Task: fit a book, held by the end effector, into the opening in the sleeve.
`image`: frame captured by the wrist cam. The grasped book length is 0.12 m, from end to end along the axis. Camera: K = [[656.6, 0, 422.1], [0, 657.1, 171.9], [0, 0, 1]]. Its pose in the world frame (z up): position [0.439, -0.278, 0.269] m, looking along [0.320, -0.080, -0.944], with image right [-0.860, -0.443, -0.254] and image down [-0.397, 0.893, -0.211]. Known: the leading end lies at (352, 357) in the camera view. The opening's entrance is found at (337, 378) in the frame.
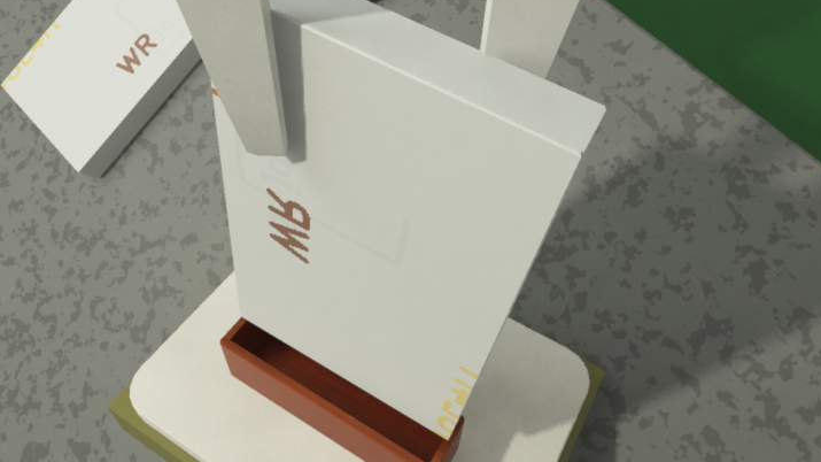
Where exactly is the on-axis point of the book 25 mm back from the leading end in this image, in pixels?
(357, 316)

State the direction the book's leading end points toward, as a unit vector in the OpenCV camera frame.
[-0.14, 0.66, 0.74]

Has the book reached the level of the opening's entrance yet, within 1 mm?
no

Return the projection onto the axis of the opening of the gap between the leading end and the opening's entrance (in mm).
9.2

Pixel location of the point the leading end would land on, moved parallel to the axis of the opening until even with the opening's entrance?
(352, 371)

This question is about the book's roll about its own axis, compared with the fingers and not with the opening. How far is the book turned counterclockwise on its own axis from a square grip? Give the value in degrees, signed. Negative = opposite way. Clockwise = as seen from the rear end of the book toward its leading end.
-28

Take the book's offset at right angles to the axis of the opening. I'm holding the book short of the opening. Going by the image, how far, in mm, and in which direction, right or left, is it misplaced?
4.8 mm, right

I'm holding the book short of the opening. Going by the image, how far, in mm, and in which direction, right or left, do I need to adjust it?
4.8 mm, left

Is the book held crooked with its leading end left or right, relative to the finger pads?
left

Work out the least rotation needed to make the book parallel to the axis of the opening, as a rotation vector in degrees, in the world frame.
[-2, 4, 3]

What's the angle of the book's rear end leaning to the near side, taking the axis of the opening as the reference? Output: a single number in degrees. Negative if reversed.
2

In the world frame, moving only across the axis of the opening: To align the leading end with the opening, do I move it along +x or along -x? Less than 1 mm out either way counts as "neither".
+x

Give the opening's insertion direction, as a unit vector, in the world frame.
[0.00, 0.57, -0.82]

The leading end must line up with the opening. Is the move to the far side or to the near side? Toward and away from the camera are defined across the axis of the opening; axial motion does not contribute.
near side

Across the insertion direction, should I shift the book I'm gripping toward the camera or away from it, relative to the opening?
I should shift it toward the camera.

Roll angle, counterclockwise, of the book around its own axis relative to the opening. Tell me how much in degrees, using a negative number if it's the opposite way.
2

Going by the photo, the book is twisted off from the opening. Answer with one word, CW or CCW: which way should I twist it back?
CW

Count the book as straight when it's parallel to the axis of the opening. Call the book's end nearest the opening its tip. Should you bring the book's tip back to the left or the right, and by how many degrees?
The right, 5°

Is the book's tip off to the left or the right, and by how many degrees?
The left, 5°

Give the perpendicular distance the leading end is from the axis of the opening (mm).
5.1
